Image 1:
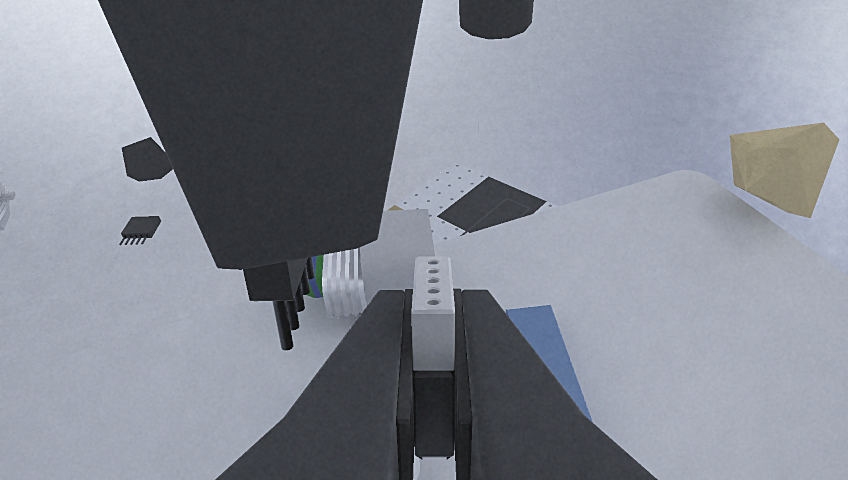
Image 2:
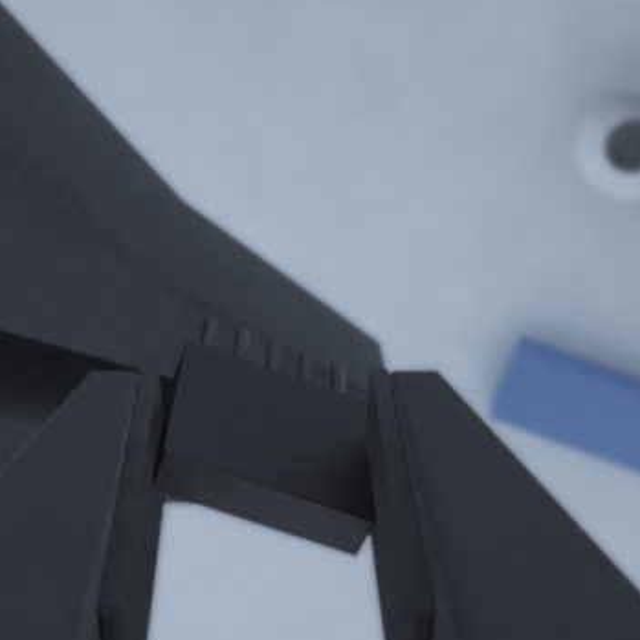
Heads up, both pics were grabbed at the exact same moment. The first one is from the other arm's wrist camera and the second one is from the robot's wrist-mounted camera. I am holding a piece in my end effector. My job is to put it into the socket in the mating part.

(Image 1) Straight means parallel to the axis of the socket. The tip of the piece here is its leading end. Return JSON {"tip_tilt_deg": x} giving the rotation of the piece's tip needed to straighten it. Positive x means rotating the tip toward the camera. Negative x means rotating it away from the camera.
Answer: {"tip_tilt_deg": 11}

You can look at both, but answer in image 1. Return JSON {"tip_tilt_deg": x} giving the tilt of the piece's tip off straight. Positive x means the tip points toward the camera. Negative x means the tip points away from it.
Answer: {"tip_tilt_deg": -11}

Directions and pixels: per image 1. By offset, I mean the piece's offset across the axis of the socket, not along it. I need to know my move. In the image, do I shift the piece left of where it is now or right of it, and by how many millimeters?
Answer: Right of it, 18 mm

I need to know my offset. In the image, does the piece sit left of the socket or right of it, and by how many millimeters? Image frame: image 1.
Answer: Left of it, 18 mm

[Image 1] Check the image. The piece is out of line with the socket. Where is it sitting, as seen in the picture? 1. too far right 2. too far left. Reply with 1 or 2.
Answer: 2

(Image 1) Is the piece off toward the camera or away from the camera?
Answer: toward the camera

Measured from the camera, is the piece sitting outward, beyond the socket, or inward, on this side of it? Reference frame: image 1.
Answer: Inward

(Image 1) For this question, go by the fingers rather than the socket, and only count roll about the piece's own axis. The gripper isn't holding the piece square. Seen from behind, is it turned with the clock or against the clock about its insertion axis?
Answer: It's turned with the clock.

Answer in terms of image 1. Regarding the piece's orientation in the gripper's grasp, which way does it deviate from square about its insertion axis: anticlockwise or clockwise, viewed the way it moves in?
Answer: Clockwise
